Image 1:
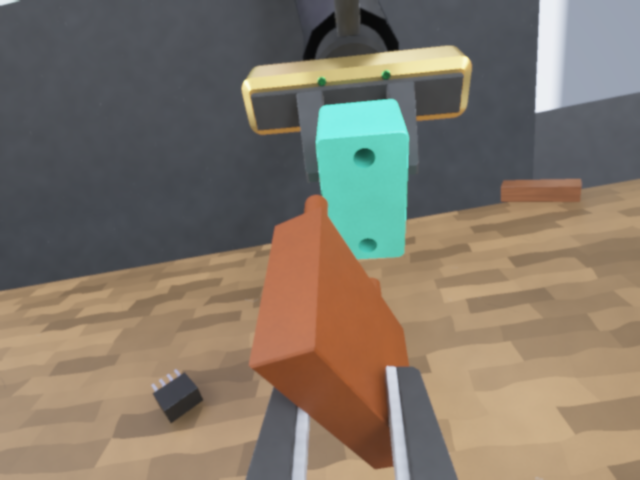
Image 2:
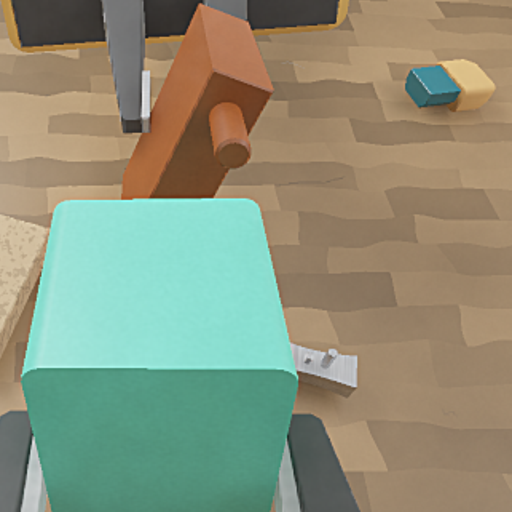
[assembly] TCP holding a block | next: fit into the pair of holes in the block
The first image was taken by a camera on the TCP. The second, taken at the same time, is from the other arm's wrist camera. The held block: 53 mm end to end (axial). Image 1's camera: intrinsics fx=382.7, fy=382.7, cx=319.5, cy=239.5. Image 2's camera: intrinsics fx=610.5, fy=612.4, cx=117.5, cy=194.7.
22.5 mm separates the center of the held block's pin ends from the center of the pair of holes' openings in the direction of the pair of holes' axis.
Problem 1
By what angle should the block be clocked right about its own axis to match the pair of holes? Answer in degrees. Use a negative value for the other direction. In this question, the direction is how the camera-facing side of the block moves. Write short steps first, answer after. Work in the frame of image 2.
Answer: Across its leading end, its midline runs from (176, 226) to (206, 235)
Matched to the pair of holes, that would run from (175, 231) to (207, 230)
So it's rolled about 23° right
Answer: -23
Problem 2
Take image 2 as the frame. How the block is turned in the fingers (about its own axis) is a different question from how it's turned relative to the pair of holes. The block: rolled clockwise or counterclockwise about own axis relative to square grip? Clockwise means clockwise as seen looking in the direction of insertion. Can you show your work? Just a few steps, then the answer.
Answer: Across its leading end, its midline runs from (176, 226) to (206, 235)
Square in the fingers, that would run from (175, 231) to (207, 230)
So it's rolled about 25° counterclockwise
Answer: counterclockwise
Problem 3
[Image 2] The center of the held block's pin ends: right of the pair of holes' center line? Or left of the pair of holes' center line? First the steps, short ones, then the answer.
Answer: Leading end at (191, 230), pair of holes at (153, 323)
Gap along the axis ≈ 22.5 mm
Pushed straight in, it lands at (198, 321)
Its miss has a component of 45.2 px right
Scale that way ≈ 6.1 px/mm
Offset = 45.2 / 6.1 = 7.4 mm
Answer: right
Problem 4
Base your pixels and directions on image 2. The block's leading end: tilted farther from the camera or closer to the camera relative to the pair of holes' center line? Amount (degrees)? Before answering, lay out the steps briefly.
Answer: Leading end at (191, 230)
50 mm back along its center line: (180, 109)
If it were straight, that would be at (180, 102)
The difference has a component of 6.9 px farther from the camera
At about 3.41 px/mm, that's 6.9 / 3.41 = 2.0 mm
Its back end leans asin(2.0 / 50) = 2° that way, so its leading end points closer to the camera
Answer: closer, 2 deg
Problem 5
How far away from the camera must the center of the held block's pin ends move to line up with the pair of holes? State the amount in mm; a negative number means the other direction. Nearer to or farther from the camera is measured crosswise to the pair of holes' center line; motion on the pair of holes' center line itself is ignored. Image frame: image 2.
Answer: 0.3
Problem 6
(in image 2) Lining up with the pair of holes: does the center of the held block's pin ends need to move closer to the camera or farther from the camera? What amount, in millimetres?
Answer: farther, 0.3 mm
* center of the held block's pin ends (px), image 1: (345, 246)
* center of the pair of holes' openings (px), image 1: (366, 205)
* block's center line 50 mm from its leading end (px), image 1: (350, 408)
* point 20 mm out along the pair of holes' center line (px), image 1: (369, 241)
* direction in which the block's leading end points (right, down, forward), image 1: [0.03, -0.66, 0.75]
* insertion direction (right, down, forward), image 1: [0.04, -0.63, 0.78]
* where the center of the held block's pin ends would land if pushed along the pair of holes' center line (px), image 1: (345, 205)
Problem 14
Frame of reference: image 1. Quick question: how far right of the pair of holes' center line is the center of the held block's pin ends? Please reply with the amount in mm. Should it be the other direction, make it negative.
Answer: -7.4
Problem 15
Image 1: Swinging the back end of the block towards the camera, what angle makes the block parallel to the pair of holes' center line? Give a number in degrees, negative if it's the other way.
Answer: 2
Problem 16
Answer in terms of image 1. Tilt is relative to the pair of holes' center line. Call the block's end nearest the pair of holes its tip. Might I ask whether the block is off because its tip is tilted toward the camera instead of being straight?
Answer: Yes
